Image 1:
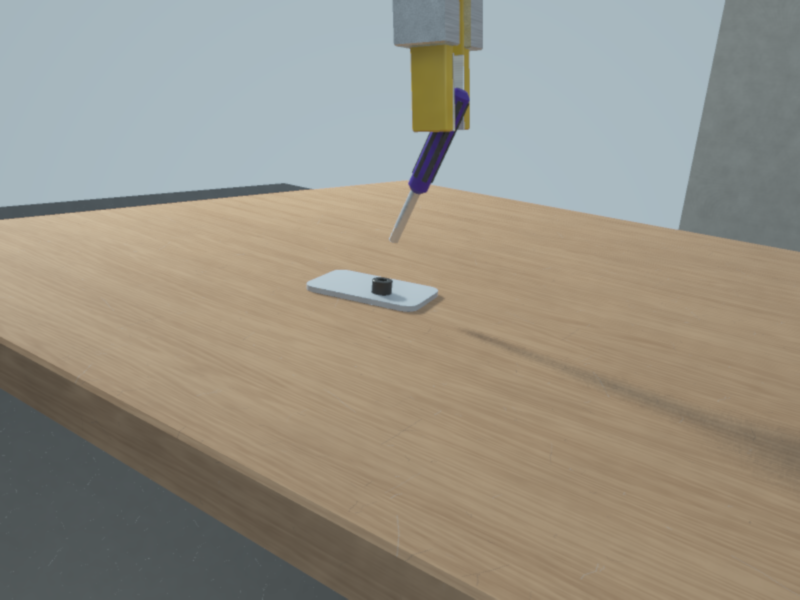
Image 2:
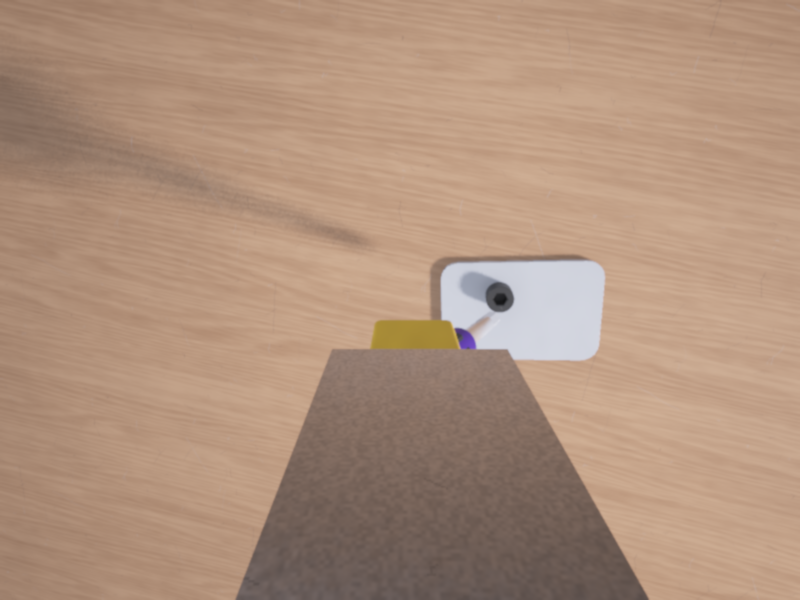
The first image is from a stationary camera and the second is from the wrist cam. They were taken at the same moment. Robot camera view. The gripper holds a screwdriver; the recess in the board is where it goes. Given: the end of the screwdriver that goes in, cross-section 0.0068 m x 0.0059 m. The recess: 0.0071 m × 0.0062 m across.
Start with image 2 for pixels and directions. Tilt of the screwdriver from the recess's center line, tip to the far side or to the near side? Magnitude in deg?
far side, 8.3°
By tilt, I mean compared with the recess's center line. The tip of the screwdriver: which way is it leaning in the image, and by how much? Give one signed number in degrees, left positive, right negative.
-19.9°
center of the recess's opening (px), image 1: (382, 279)
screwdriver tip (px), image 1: (393, 241)
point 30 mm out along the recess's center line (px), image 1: (386, 235)
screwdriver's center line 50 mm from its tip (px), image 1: (423, 173)
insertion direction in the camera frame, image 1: [-0.09, 0.95, 0.29]
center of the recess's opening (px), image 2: (500, 299)
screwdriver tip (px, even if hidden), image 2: (493, 317)
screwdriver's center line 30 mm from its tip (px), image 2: (469, 337)
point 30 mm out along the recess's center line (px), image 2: (505, 319)
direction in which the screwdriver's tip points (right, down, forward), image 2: [0.49, -0.22, 0.84]
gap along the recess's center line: 27.1 mm
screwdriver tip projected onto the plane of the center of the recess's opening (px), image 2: (489, 300)
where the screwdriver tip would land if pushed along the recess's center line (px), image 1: (389, 280)
